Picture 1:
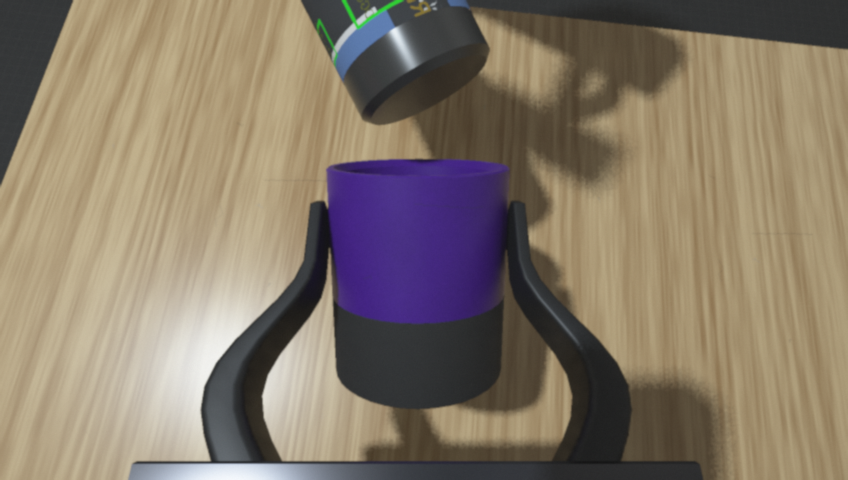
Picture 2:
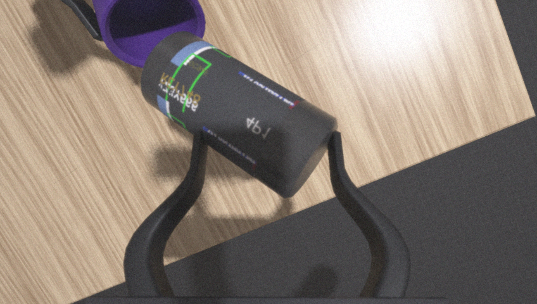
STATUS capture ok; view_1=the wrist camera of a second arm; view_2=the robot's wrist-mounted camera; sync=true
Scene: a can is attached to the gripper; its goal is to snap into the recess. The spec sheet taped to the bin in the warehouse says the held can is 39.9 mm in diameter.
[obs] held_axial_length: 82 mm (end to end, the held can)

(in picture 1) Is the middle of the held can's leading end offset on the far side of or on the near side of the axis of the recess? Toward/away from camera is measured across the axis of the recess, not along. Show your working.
Picture 1: leading end at (428, 92), recess at (418, 165)
Picture 2: leading end at (171, 69), recess at (157, 31)
Let g be the gap along the axis, d the offset away from picture 1's camera, and s the offset to the right in picture 1
s ≈ 3.0 mm
In picture 1 it looks 20.1 mm out along the axis: 1.0 g + 0.09 d = 20.1
In picture 2 it looks 17.9 mm out along the axis: 0.64 g + 0.71 d + 0.3 s = 17.9
Solving: g = 19.5 mm, d = 6.3 mm
=> Far side

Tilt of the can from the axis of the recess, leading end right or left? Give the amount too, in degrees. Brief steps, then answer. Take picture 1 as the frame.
Leading end at (428, 92)
20 mm back along its center line: (395, 28)
If it were straight, that would be at (428, 14)
The difference has a component of 33.6 px left
At about 3.67 px/mm, that's 33.6 / 3.67 = 9.2 mm
Its tail end leans asin(9.2 / 20) = 27° that way, so its leading end points right
=> Right, 27°

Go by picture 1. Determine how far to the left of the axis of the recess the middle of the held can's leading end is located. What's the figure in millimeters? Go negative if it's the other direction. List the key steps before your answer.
Leading end at (428, 92), recess at (418, 165)
Gap along the axis ≈ 19.6 mm
Pushed straight in, it lands at (428, 163)
Its miss has a component of 10.5 px right
Scale that way ≈ 3.56 px/mm
Offset = 10.5 / 3.56 = 2.9 mm
=> -2.9

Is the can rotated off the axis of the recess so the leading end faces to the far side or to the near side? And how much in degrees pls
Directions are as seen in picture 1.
Near side, 13°
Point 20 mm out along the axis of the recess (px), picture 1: (417, 89)
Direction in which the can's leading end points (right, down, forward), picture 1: [0.46, 0.89, 0.02]
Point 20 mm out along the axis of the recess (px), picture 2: (168, 59)
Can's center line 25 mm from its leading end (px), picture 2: (210, 94)
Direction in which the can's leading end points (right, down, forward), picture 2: [-0.81, -0.54, 0.25]
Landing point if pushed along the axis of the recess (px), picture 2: (160, 42)
